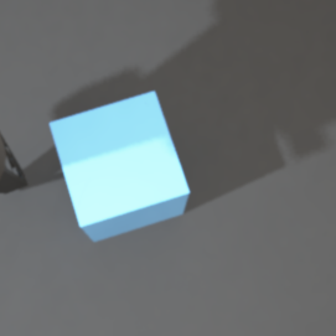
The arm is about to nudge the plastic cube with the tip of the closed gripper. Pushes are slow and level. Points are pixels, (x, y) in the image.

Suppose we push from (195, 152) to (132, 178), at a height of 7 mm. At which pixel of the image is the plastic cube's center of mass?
(121, 172)

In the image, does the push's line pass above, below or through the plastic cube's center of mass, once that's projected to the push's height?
Through it

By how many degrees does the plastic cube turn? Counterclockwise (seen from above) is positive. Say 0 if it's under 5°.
0
